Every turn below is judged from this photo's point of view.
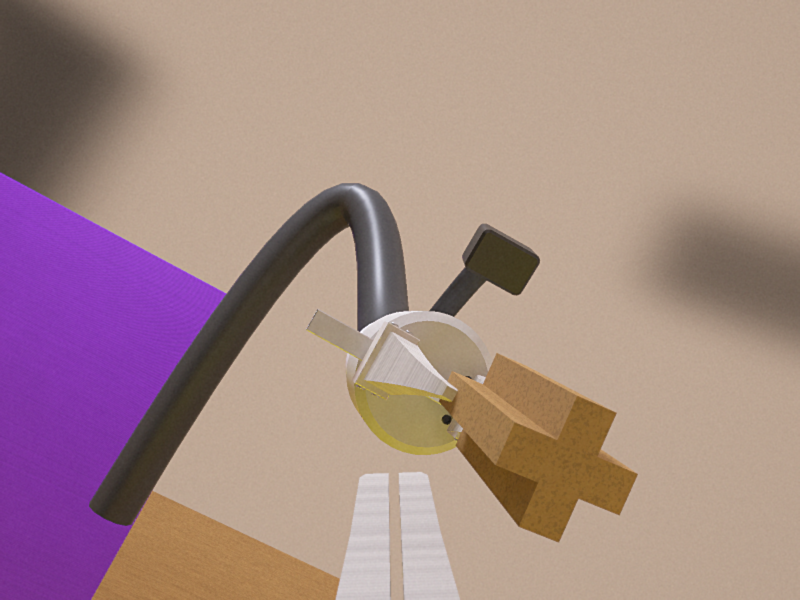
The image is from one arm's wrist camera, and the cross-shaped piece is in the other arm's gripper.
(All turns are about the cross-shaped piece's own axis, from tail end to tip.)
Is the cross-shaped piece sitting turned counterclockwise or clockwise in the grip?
Counterclockwise
